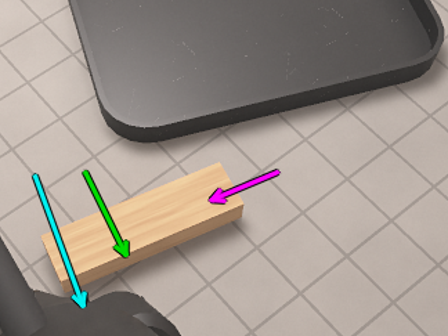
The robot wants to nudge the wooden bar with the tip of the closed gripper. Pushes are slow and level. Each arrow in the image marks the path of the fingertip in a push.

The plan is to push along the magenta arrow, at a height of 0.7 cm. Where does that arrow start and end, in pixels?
From (277, 172) to (211, 199)

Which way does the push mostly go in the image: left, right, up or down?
left

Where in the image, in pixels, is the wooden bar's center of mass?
(143, 226)

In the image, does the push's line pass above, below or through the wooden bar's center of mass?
Through it

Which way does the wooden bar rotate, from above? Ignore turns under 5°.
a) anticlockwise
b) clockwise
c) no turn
c
